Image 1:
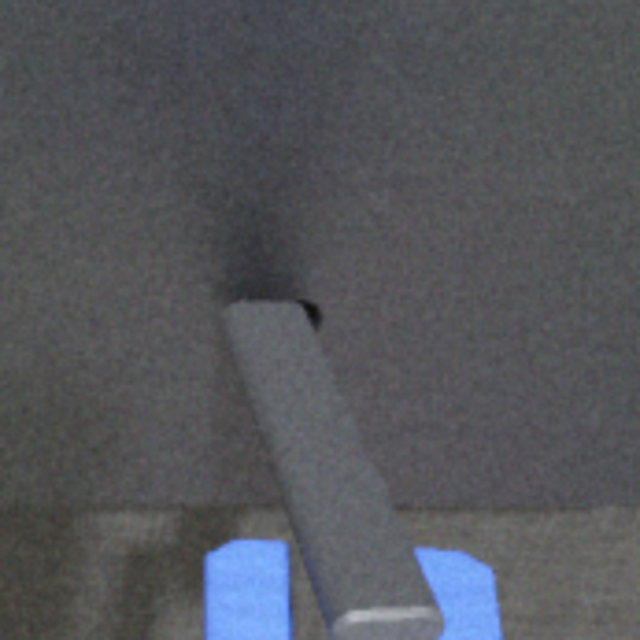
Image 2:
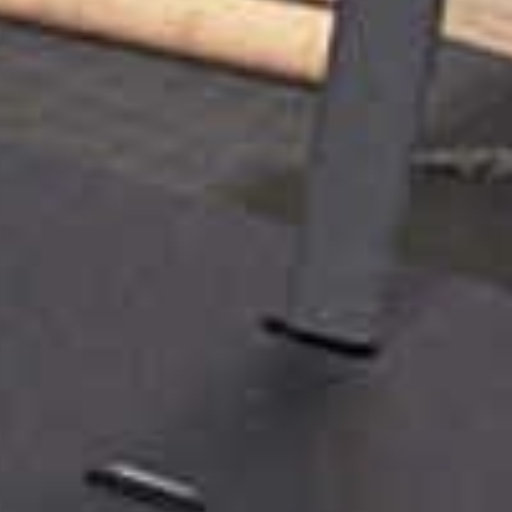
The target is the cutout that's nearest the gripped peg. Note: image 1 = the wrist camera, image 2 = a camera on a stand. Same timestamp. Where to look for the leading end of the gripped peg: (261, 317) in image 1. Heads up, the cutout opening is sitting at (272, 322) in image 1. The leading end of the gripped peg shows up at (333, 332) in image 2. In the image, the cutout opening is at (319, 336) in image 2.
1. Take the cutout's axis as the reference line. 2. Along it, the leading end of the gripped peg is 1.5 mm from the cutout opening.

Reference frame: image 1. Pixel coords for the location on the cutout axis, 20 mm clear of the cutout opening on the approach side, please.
(293, 436)
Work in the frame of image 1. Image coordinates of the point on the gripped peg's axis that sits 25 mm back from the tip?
(308, 433)
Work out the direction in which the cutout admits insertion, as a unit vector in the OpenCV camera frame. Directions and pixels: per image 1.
[-0.04, -0.72, 0.69]
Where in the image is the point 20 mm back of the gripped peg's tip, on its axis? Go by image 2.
(366, 139)
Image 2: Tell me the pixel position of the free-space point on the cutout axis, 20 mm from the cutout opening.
(376, 139)
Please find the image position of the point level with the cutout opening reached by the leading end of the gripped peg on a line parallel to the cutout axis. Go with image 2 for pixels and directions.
(329, 346)
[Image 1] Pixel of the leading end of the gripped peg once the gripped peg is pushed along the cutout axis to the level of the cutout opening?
(260, 309)
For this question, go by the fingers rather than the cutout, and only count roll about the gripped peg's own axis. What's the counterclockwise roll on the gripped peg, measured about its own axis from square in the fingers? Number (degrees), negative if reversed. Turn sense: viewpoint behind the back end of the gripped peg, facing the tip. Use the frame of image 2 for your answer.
1
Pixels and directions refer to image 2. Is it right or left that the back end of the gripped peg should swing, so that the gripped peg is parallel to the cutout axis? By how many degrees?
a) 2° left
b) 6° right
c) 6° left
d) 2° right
b
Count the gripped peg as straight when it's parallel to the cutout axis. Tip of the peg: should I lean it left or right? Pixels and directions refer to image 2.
Left.
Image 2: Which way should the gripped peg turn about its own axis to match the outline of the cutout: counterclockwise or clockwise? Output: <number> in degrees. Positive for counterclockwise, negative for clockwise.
0
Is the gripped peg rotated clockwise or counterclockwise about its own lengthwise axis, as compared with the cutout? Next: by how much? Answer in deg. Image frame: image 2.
0°
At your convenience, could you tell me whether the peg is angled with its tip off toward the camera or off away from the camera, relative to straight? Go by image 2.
Away
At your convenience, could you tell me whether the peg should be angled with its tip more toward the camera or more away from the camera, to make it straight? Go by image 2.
Toward
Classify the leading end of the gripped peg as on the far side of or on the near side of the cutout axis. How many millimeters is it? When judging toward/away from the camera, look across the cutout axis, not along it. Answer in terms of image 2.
2.1 mm to the near side
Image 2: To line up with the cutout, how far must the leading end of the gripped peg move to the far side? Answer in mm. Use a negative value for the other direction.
2.1
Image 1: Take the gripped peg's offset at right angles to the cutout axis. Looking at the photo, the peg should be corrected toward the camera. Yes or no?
No
